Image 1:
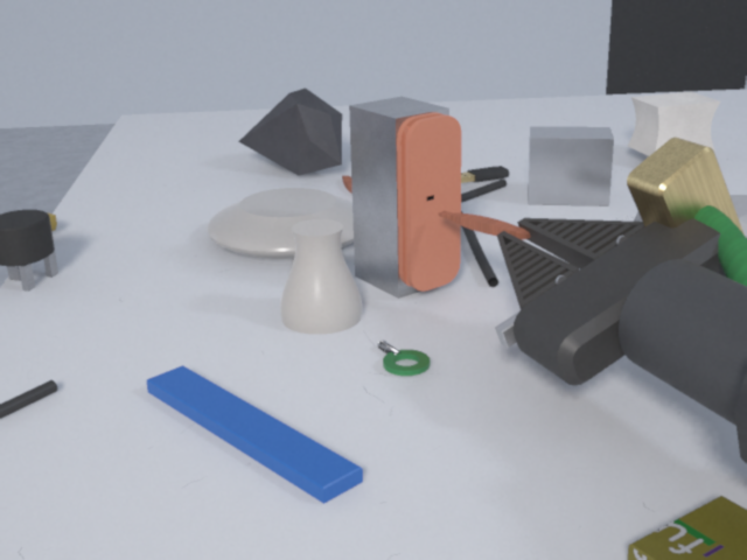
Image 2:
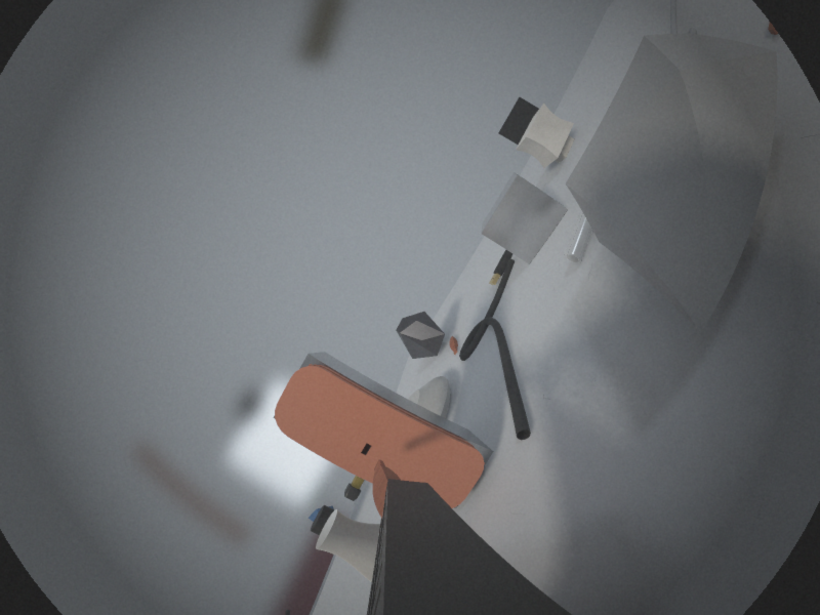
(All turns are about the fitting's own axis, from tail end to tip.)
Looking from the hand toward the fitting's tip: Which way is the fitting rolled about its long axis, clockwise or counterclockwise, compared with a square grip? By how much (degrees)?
Clockwise, 20°

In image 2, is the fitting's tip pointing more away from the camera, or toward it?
Away
